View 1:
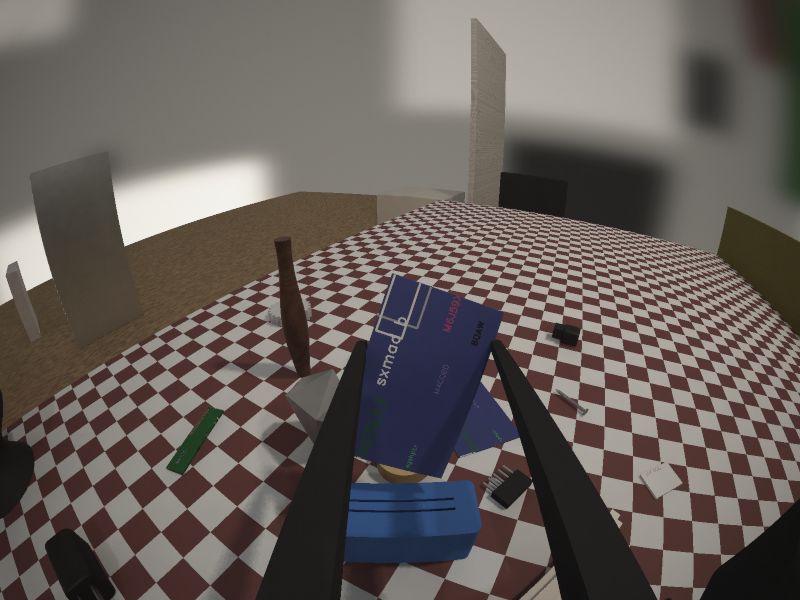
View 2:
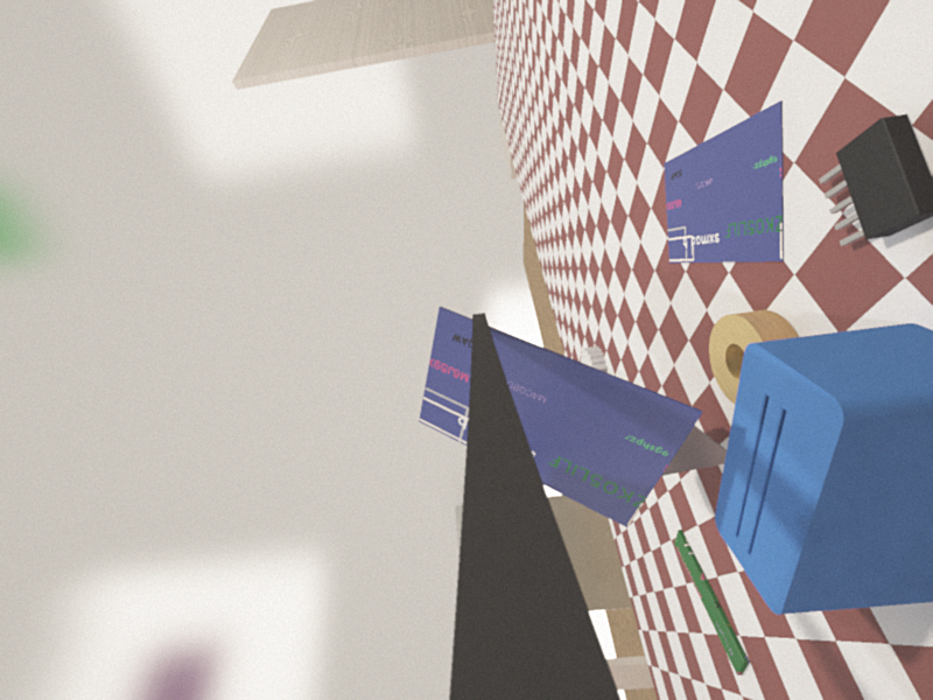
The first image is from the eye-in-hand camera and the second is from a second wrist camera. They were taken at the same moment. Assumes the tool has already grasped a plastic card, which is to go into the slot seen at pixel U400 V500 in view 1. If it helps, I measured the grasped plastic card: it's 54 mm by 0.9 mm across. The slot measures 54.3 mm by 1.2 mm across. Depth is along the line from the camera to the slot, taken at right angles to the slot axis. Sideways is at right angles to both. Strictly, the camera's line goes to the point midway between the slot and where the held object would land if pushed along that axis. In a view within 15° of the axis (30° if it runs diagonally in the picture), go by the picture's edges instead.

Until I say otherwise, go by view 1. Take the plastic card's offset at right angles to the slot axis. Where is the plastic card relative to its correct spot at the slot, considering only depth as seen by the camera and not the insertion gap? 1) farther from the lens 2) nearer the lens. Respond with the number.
1
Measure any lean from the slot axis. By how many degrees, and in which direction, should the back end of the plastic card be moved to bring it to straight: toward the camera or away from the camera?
27°, toward the camera
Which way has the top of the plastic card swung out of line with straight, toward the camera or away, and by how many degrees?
Away from the camera, 27°
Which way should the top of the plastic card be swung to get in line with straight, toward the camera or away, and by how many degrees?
Toward the camera, 27°
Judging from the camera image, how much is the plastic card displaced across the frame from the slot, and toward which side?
5.3 mm toward the left
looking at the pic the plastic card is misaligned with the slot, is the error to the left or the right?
to the left
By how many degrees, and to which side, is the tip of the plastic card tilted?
19° to the left
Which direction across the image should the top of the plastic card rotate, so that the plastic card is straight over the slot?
Left
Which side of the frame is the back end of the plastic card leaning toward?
Right
